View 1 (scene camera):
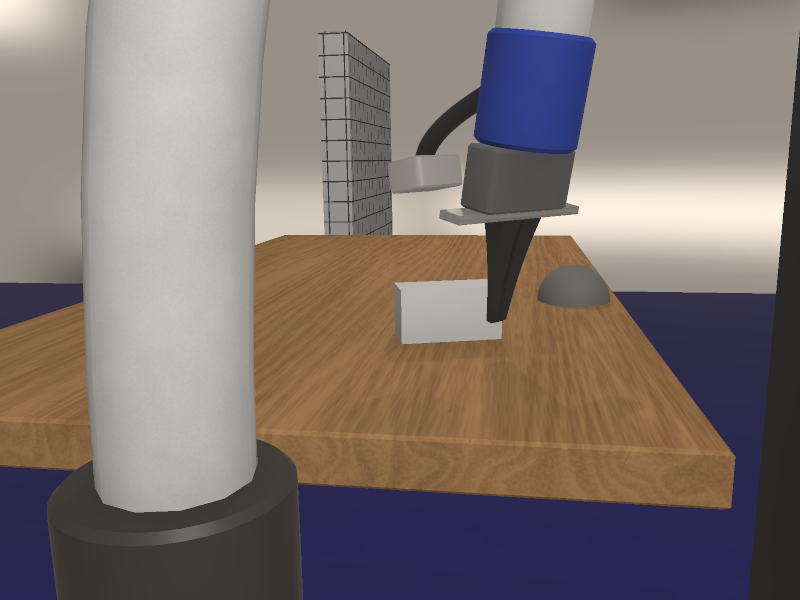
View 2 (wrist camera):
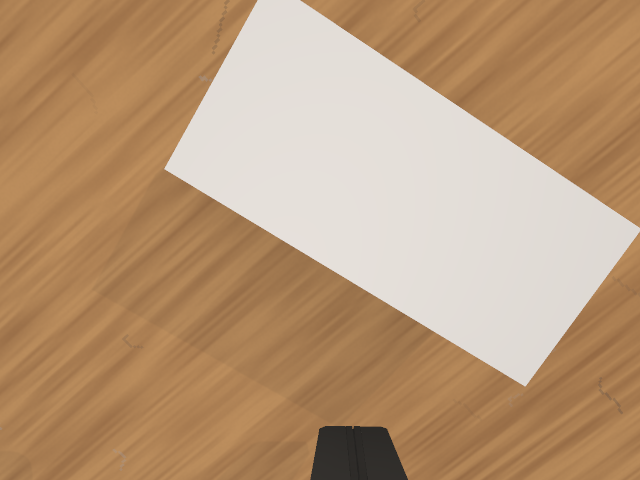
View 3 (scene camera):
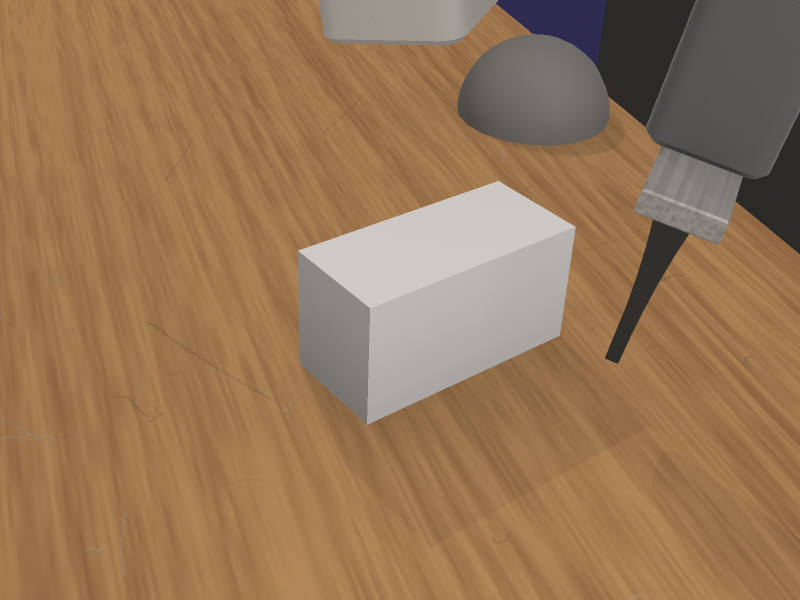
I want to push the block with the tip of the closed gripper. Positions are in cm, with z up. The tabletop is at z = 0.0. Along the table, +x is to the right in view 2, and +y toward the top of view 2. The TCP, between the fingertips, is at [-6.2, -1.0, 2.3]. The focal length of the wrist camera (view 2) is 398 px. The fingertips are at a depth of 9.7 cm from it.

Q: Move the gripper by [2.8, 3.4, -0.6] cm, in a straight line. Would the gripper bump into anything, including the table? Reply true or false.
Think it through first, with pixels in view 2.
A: Path of the gripper's tip: [352, 431] to [464, 287]
Height above the table: 2.3 cm to 1.7 cm
After 3.0 cm, a finger hits the block at [462, 331].
Answer: true
